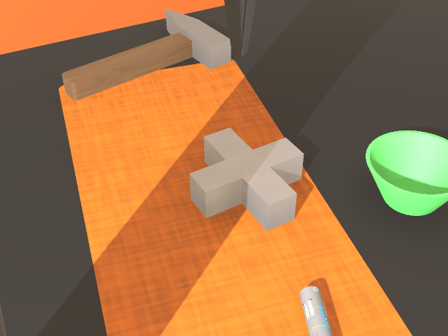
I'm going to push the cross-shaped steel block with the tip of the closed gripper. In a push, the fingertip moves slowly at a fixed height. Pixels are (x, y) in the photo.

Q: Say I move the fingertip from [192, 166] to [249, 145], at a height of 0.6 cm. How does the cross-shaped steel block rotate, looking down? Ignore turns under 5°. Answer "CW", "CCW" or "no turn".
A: CW
